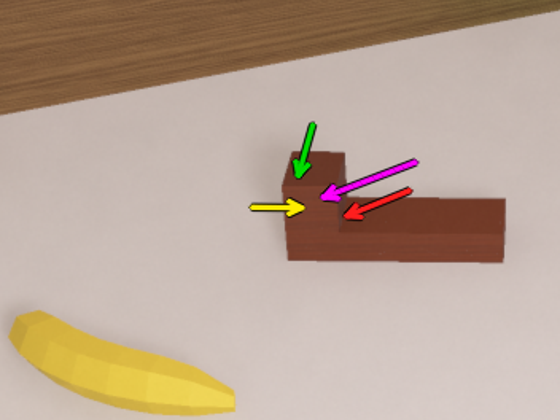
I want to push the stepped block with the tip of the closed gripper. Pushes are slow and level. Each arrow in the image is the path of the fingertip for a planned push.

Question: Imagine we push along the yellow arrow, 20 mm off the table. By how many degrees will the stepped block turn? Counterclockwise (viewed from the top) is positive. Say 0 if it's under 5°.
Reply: 0
